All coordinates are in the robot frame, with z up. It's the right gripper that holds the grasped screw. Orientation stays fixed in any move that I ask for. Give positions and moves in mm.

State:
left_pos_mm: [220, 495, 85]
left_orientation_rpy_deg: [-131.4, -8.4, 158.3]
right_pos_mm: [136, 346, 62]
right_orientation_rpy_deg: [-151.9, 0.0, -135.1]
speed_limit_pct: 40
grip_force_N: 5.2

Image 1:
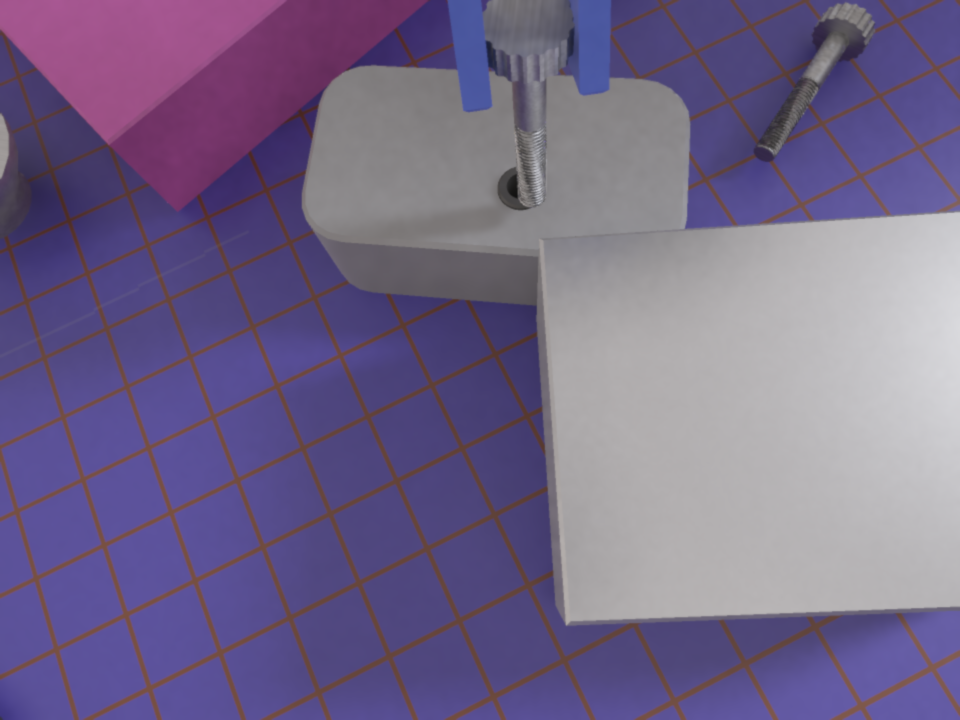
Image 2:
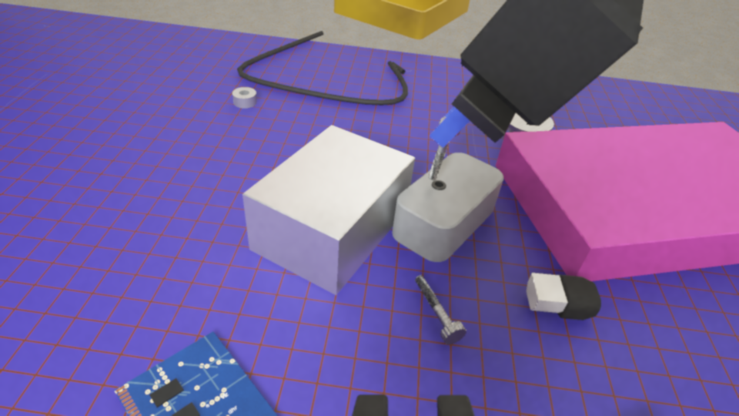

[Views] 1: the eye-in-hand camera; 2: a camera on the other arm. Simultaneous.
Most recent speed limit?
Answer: 40%

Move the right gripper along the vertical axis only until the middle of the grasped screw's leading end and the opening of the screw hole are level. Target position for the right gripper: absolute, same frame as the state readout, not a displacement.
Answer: [136, 346, 58]

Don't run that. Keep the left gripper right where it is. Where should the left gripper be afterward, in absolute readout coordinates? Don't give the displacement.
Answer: [220, 495, 85]
